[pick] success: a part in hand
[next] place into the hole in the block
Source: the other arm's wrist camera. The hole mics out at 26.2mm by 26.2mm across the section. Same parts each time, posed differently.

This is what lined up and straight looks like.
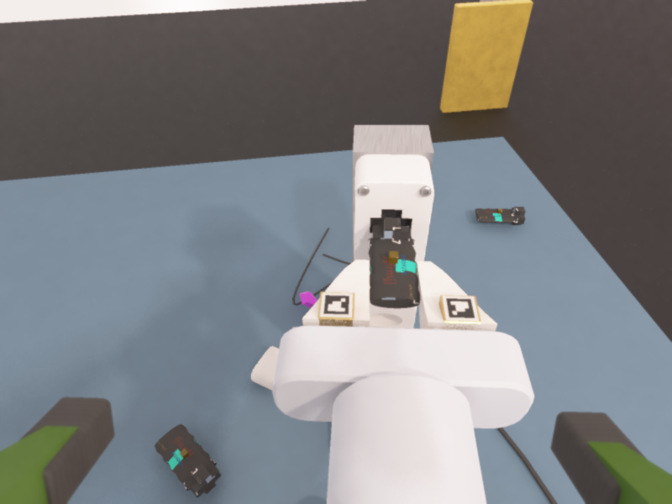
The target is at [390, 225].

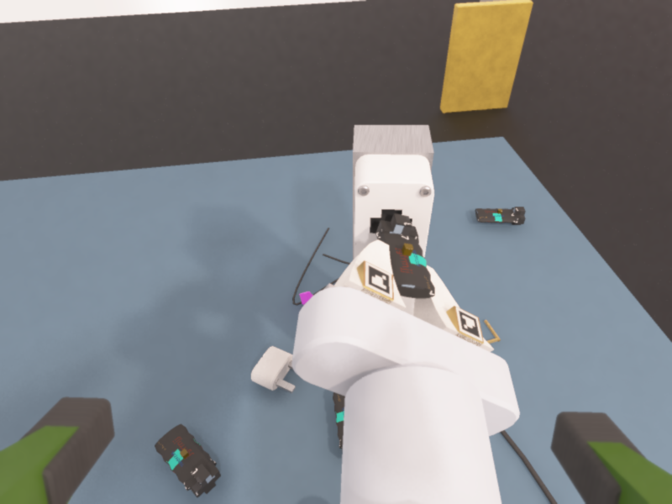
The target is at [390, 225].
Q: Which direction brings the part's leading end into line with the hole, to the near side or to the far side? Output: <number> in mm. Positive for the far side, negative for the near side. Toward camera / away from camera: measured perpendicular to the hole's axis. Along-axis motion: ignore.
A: -1
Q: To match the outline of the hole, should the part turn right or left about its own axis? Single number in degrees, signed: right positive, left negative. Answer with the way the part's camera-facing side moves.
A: -14.9
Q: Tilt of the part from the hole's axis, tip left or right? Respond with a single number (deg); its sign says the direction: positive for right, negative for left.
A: -6.5
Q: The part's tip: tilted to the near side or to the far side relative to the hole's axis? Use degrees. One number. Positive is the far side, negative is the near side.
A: +4.8
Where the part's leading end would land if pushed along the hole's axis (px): [395, 227]
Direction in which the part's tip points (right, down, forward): [-0.05, -0.61, 0.79]

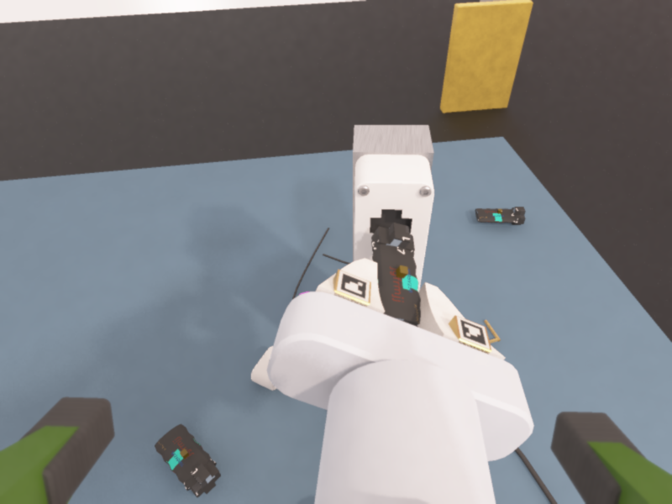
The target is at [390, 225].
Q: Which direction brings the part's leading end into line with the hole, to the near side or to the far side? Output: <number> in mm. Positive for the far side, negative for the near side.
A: +5
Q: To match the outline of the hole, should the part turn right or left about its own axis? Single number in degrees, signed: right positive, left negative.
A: -22.7
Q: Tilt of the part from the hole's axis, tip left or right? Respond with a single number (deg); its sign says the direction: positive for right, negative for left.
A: -1.7
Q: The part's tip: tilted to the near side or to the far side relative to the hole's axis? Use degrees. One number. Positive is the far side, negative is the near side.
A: -11.7
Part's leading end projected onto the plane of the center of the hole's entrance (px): [391, 219]
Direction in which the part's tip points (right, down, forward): [0.00, -0.81, 0.58]

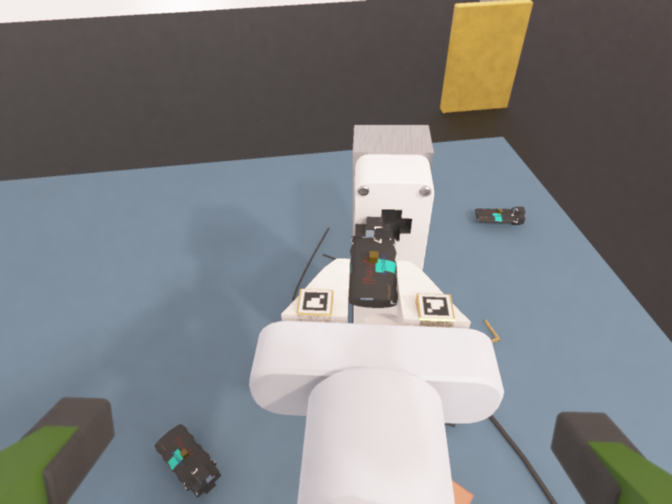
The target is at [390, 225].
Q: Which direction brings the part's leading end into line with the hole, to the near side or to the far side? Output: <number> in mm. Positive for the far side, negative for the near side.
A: -1
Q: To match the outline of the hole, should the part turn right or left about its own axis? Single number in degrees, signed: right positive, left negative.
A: -1.2
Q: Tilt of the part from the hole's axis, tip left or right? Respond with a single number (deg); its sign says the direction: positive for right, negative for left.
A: +0.8
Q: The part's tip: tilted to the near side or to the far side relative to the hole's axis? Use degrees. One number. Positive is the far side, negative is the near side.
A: -2.8
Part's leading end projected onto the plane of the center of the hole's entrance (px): [373, 227]
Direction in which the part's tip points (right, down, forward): [0.06, -0.72, 0.69]

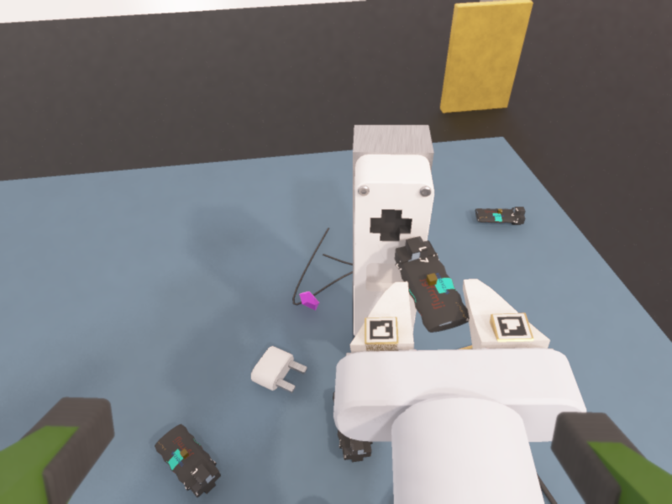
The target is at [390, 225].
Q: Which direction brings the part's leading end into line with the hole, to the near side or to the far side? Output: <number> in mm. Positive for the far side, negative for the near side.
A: -15
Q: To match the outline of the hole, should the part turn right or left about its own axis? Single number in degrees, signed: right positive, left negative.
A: +1.7
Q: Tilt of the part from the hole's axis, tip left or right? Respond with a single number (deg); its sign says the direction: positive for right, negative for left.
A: -17.5
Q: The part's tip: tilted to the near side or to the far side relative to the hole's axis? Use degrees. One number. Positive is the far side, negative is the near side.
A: -9.8
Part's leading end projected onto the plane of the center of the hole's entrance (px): [410, 242]
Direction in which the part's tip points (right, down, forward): [-0.27, -0.74, 0.62]

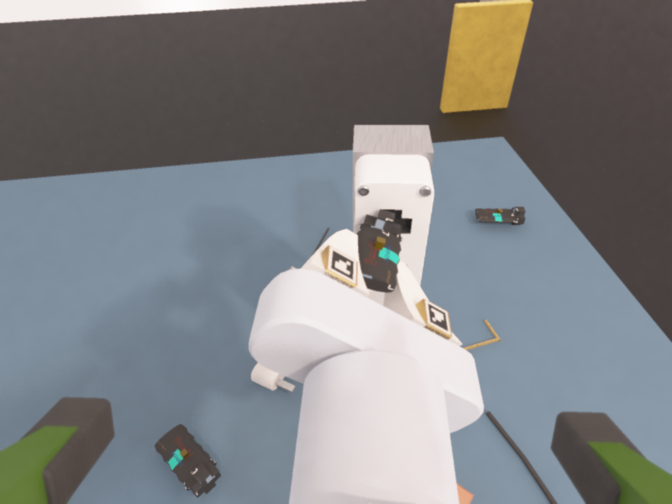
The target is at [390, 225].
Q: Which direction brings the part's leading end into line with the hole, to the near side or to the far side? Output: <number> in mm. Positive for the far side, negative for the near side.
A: +3
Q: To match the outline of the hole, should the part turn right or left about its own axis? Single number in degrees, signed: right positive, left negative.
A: -14.6
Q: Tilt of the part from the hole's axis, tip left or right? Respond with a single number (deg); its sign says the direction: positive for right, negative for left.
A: +6.9
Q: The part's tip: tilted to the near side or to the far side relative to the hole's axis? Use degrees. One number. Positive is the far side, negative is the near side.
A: +9.5
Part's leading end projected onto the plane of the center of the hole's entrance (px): [381, 222]
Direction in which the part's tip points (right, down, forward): [0.19, -0.55, 0.81]

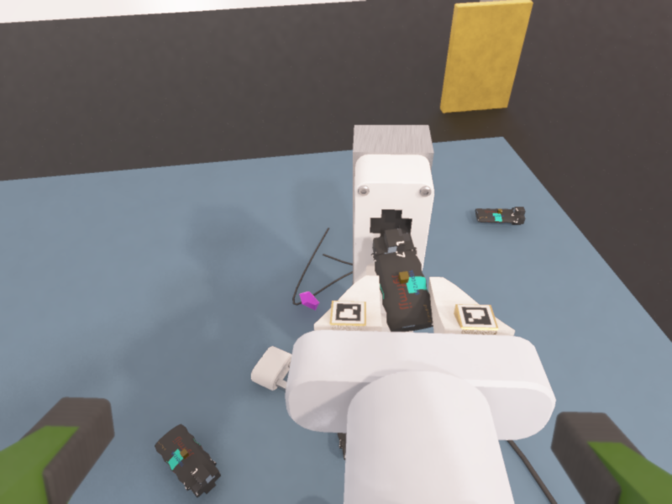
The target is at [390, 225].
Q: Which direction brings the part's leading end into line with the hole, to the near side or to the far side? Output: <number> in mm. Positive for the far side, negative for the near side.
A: 0
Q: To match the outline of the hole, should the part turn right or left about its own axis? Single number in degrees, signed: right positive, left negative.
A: 0.0
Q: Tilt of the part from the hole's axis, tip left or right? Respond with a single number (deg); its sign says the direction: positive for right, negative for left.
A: -9.9
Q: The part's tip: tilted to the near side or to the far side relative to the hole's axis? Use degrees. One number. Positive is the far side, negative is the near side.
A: -16.5
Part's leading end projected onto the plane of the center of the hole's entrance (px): [390, 226]
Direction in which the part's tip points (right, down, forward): [-0.15, -0.84, 0.52]

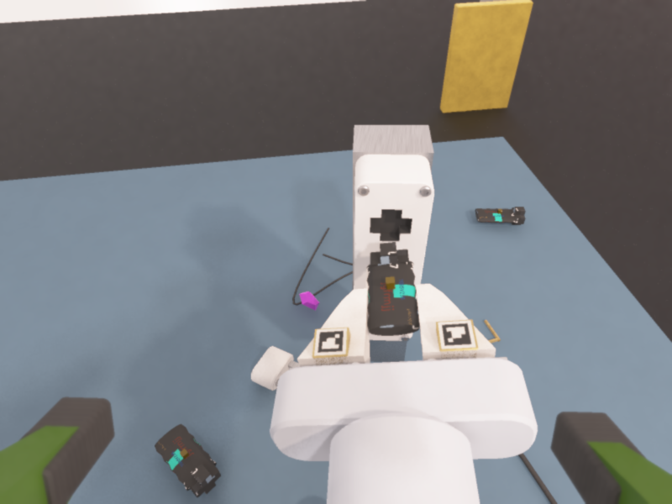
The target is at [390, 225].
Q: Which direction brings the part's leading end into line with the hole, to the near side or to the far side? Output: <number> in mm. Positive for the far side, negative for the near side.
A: -9
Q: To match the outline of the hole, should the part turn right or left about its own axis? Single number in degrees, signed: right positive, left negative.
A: +8.4
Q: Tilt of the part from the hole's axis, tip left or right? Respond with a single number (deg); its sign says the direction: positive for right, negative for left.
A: -0.6
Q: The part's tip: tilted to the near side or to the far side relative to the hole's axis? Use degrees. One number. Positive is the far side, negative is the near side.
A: +2.3
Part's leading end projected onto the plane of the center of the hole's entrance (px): [388, 236]
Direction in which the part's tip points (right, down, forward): [0.05, -0.65, 0.76]
